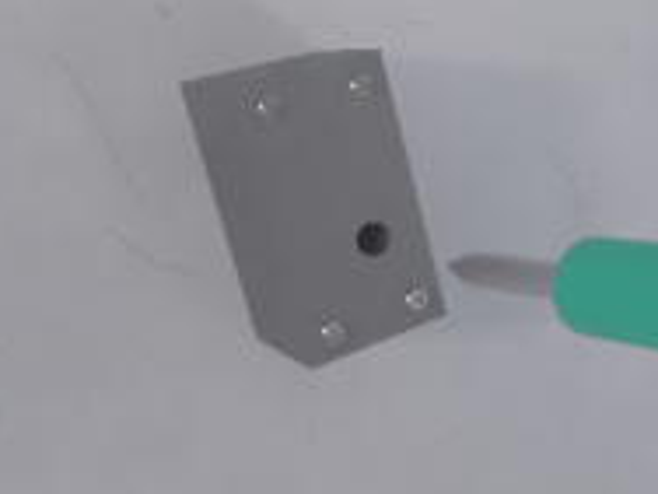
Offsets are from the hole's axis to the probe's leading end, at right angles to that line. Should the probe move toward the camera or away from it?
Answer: toward
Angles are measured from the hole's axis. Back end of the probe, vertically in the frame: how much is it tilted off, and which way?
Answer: 4°, up
